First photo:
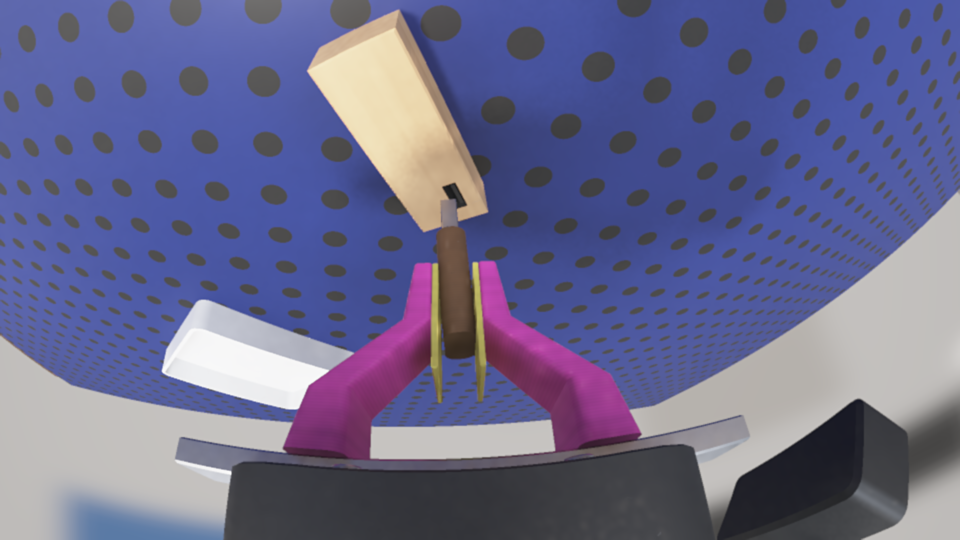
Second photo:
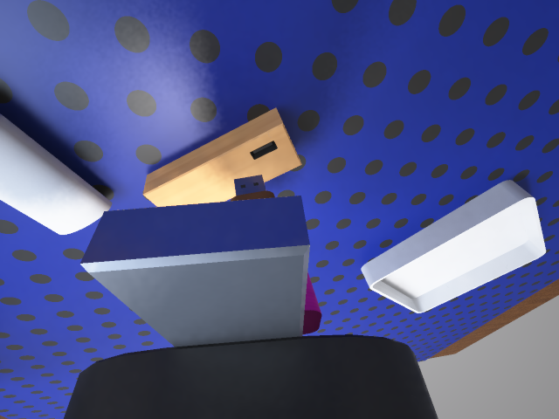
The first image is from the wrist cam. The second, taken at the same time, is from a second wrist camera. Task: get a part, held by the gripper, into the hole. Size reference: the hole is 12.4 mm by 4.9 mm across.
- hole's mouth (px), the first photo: (455, 196)
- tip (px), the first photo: (448, 213)
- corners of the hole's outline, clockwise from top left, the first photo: (441, 186), (455, 182), (467, 205), (454, 209)
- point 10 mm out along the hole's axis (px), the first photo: (457, 218)
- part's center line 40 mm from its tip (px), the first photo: (459, 340)
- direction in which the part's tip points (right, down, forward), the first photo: [-0.11, -0.83, 0.55]
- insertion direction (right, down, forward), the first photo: [-0.11, -0.83, 0.55]
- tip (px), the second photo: (248, 180)
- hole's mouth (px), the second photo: (263, 150)
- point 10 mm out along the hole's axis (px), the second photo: (267, 163)
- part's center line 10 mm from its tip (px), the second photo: (251, 196)
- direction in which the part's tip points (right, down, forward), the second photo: [-0.19, -0.70, 0.69]
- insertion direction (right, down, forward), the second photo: [-0.19, -0.70, 0.69]
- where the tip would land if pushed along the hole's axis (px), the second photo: (244, 159)
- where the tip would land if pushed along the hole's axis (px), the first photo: (445, 176)

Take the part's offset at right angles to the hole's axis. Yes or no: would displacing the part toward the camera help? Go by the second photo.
Yes

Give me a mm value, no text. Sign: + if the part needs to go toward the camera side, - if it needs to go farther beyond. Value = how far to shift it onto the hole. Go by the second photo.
2.0

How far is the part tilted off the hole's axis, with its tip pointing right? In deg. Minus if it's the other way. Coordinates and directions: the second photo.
0.0

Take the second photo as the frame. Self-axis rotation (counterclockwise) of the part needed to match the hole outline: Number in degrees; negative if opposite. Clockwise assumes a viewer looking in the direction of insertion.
+20.5
